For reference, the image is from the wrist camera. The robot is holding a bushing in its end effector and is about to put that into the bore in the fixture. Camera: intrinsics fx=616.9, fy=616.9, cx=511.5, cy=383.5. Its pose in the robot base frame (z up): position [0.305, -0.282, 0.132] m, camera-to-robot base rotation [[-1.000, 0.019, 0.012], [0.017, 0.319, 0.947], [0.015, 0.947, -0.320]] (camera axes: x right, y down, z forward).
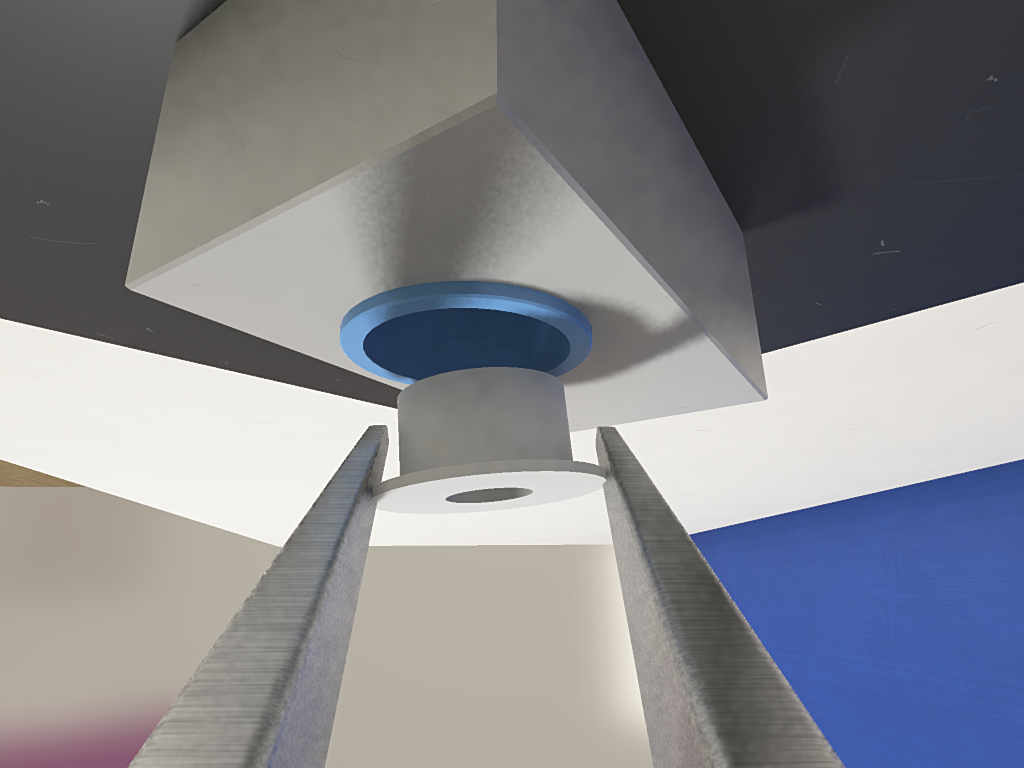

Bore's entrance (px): (467, 352)
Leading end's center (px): (481, 396)
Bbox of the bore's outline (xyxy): [363, 307, 570, 385]
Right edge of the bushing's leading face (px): (563, 390)
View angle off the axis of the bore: 68°
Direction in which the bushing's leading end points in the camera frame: [-0.09, -0.94, 0.32]
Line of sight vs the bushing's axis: 72°
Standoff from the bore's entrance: 4.2 mm
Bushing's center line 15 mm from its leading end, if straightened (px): (481, 468)
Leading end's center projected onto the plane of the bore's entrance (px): (481, 377)
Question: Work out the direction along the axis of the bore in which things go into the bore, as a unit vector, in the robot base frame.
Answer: [0.00, 0.00, -1.00]
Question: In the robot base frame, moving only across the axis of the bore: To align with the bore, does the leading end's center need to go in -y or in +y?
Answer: -y
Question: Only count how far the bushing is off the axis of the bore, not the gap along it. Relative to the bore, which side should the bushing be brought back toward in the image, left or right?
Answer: Left
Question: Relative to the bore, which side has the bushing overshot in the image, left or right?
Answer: Right
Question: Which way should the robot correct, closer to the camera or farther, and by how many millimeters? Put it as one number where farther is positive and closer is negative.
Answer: -14.2 mm
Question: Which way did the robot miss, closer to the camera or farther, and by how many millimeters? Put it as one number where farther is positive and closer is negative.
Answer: +14.2 mm
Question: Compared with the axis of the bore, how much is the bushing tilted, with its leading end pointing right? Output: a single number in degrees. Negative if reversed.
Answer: -4
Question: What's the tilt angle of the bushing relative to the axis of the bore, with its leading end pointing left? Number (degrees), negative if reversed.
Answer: 4
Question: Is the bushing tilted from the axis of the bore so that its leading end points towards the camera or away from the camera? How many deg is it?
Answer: 0°
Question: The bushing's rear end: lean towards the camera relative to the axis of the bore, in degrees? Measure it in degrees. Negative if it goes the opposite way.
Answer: 0
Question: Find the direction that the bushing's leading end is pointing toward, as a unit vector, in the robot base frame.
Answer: [0.08, 0.00, -1.00]
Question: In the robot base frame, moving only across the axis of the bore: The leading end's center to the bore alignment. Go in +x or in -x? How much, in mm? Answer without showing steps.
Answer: 1.6 mm +x
